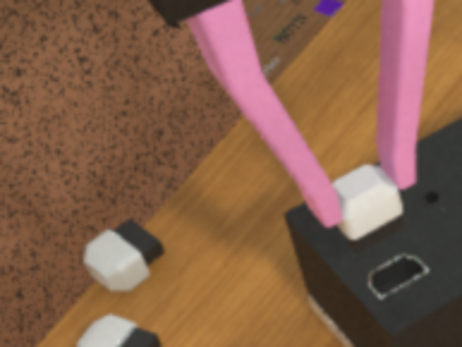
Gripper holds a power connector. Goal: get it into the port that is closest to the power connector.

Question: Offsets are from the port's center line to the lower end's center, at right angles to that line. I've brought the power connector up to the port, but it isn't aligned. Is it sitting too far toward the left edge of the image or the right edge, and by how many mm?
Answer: The left edge, 5.2 mm
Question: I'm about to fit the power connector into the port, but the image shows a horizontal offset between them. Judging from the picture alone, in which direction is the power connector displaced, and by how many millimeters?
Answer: Left, 5.2 mm.
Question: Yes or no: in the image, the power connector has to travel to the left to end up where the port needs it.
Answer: No
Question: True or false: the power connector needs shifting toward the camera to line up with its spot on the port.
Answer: False
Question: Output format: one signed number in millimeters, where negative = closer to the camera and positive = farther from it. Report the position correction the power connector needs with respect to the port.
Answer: 2.5
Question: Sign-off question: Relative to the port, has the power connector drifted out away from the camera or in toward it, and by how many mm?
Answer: In toward the camera, 2.5 mm
